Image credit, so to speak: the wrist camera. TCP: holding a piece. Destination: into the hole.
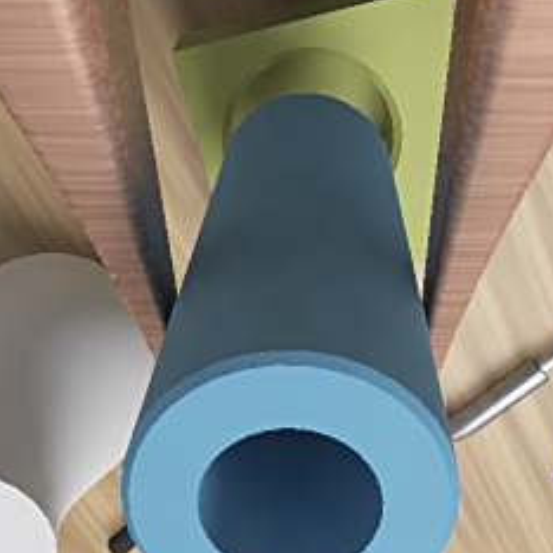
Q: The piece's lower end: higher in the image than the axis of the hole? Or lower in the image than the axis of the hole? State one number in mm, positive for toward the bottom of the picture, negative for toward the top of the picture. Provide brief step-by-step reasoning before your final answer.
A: Tip at (307, 179), hole at (312, 141)
Gap along the axis ≈ 20.0 mm
Pushed straight in, it lands at (304, 156)
Its miss has a component of 15.0 px toward the bottom of the picture
Scale that way ≈ 3.92 px/mm
Offset = 15.0 / 3.92 = 3.8 mm
Answer: 3.8

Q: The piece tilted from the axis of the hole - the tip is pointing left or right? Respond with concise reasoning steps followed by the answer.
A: Tip at (307, 179)
50 mm back along its center line: (303, 258)
If it were straight, that would be at (314, 256)
The difference has a component of 11.9 px left
At about 5.31 px/mm, that's 11.9 / 5.31 = 2.2 mm
Its rear end leans asin(2.2 / 50) = 3° that way, so its tip points right
Answer: right
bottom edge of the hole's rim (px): (312, 219)
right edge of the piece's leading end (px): (391, 179)
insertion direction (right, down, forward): [-0.04, -0.46, 0.89]
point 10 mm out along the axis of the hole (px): (313, 151)
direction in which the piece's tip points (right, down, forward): [0.00, -0.47, 0.88]
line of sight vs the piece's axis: 17°
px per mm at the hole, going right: 4.0
